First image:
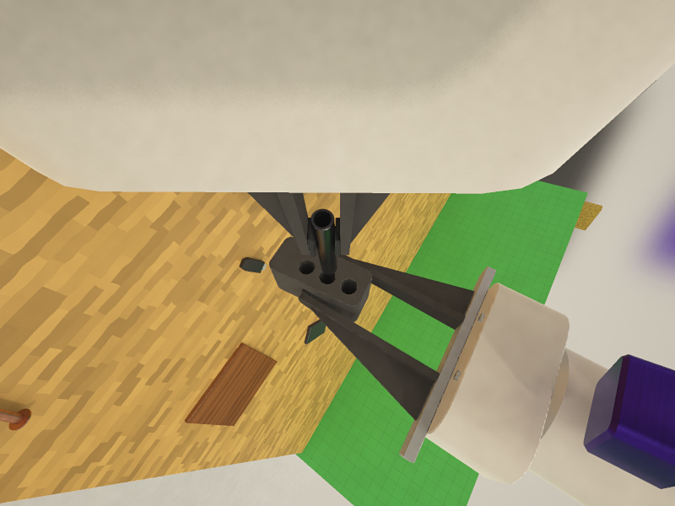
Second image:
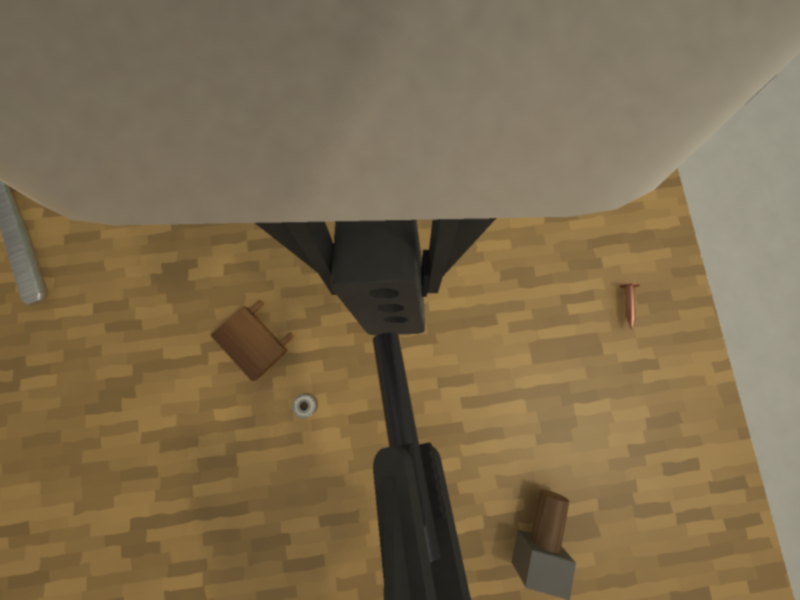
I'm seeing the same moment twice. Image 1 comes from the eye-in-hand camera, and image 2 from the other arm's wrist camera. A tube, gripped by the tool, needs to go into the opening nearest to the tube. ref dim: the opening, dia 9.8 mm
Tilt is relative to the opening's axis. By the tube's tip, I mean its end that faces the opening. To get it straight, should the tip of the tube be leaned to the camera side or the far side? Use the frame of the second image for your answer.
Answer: Lean it 6.1° to the camera side.
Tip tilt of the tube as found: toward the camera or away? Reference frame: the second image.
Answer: As found, the tip is tilted 6.1° away from the camera.
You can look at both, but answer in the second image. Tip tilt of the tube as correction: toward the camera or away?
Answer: As correction, the tip should be tilted 6.1° toward the camera.
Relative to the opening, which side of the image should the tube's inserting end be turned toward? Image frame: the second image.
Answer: Right
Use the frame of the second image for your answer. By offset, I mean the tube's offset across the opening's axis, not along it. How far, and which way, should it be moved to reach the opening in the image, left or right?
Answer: 2 mm right
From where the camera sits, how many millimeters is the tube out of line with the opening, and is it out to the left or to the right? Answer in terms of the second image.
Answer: 2 mm, to the left
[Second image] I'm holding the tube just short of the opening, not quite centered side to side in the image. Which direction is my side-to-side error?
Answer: Leftward.
